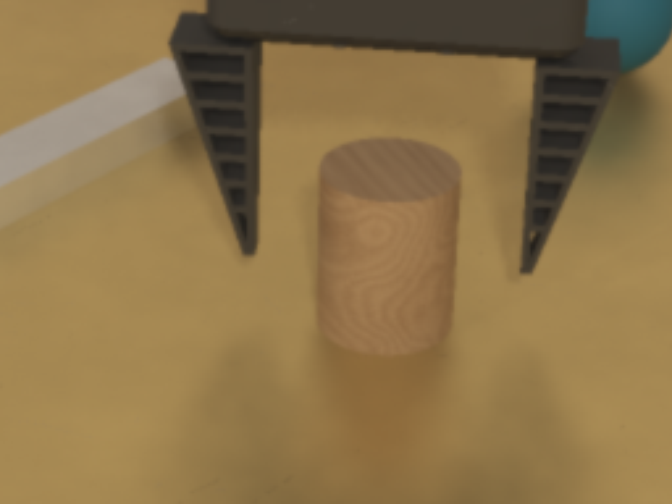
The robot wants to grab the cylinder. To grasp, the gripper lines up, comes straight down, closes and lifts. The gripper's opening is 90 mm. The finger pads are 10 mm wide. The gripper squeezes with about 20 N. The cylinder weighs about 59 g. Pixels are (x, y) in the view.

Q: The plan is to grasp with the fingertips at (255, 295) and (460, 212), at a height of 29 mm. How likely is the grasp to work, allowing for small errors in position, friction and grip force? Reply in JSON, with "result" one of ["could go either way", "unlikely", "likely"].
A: {"result": "likely"}
